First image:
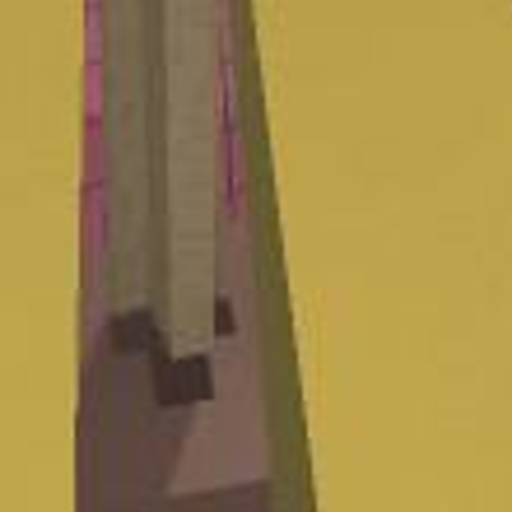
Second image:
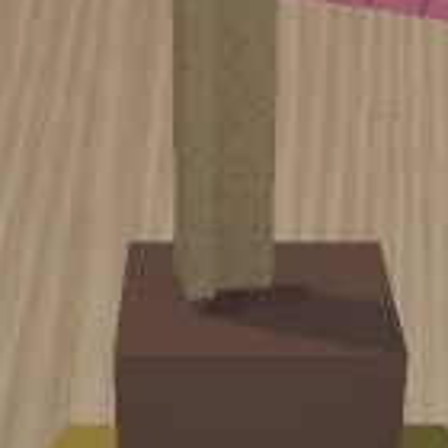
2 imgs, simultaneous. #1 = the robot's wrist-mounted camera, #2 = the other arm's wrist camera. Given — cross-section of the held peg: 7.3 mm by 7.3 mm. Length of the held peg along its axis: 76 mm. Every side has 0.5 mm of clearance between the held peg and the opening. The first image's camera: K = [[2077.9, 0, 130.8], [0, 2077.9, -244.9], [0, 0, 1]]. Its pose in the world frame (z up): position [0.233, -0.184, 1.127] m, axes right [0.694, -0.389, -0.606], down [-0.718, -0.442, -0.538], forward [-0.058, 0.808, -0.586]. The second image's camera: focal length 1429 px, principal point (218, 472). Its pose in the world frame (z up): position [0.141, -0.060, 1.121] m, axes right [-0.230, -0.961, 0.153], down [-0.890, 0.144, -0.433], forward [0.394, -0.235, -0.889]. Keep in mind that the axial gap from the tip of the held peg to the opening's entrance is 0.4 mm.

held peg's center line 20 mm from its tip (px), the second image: (226, 34)
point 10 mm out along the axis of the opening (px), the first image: (160, 245)
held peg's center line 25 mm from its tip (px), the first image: (171, 25)
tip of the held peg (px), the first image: (176, 320)
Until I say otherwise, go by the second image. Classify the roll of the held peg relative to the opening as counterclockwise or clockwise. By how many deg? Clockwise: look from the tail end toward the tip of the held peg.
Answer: counterclockwise, 9°
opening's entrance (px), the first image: (177, 354)
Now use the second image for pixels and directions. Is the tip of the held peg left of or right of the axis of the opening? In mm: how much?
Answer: left, 2.6 mm
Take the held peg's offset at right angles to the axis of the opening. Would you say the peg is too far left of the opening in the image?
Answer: Yes
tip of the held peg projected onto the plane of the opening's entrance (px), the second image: (225, 292)
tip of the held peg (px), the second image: (225, 288)
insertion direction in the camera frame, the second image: [0.00, 0.85, 0.52]
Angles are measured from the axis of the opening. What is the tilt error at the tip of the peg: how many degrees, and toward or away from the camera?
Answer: 6° toward the camera
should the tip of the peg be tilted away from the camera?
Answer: yes
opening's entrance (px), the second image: (257, 293)
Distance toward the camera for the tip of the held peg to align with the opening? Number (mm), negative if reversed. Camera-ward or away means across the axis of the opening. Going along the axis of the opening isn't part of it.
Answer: 0.3
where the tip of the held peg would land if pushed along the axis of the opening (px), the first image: (176, 324)
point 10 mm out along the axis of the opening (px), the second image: (258, 176)
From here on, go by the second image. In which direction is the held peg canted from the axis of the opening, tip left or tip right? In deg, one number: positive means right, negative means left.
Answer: 0
